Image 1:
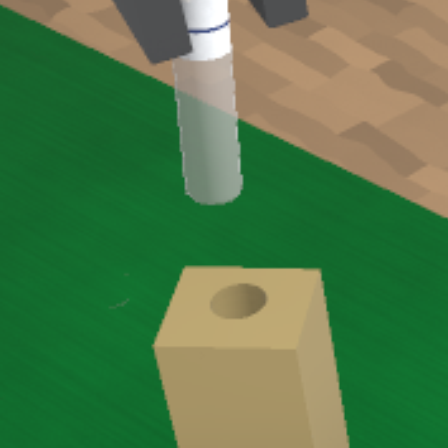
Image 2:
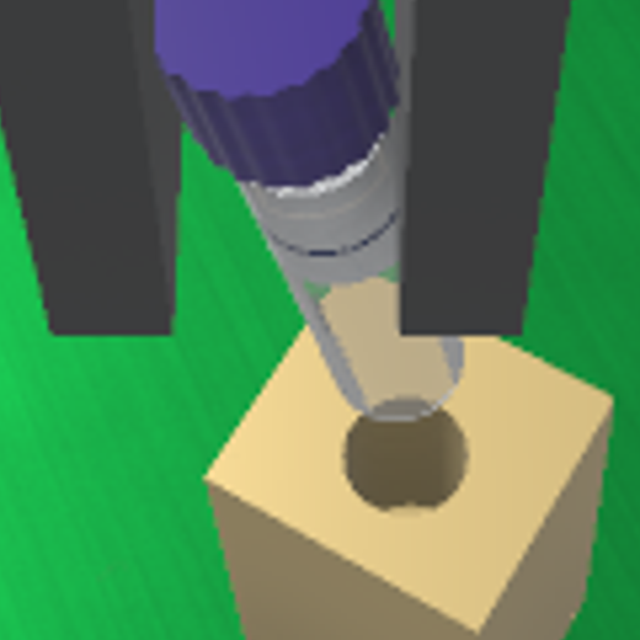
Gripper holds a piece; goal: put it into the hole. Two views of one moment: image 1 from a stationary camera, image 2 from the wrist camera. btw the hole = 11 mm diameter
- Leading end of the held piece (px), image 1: (214, 192)
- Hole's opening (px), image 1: (238, 301)
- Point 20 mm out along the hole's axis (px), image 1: (221, 219)
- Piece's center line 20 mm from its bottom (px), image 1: (205, 96)
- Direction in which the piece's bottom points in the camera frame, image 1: [-0.06, 0.84, 0.54]
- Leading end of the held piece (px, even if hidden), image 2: (399, 361)
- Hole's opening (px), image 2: (405, 455)
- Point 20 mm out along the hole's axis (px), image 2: (400, 361)
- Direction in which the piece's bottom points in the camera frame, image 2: [0.15, 0.43, 0.89]
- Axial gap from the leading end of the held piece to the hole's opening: 24.9 mm
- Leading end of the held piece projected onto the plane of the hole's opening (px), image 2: (405, 480)
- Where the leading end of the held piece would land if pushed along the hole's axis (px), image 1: (235, 294)
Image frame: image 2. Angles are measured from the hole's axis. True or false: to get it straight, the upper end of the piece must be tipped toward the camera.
False
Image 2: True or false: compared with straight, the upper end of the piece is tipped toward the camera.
True
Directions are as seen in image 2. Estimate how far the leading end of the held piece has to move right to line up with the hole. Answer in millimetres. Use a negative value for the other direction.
0.1
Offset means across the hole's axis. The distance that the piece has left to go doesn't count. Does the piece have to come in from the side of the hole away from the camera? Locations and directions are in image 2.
No
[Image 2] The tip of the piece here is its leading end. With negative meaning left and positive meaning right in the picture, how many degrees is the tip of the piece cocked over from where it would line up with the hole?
7°
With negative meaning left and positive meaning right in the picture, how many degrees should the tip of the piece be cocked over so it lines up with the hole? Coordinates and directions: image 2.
-7°
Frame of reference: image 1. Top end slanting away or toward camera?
away
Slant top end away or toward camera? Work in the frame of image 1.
toward
